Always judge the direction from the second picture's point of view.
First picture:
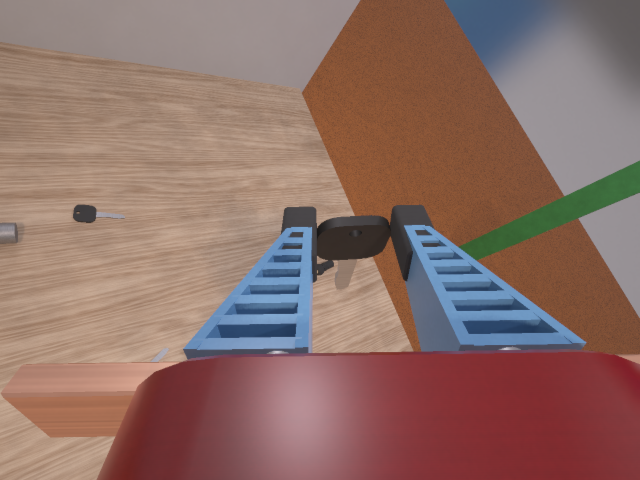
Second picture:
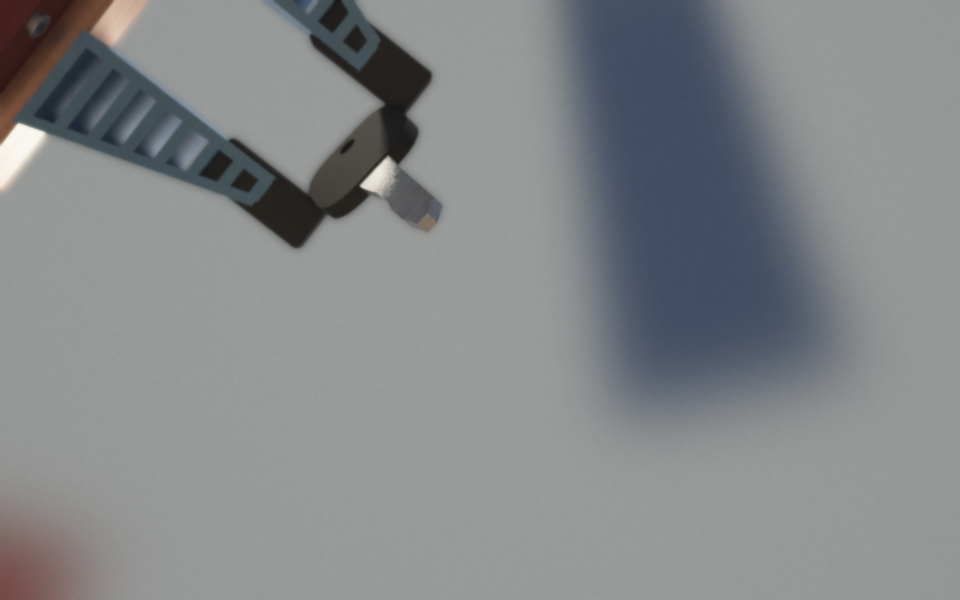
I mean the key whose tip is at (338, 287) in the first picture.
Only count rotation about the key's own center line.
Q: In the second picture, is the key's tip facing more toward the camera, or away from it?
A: toward

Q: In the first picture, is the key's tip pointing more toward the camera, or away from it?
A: away

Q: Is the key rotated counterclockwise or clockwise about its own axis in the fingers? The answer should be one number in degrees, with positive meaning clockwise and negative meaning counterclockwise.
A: 4

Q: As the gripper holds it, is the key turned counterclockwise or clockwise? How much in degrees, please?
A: clockwise, 4°
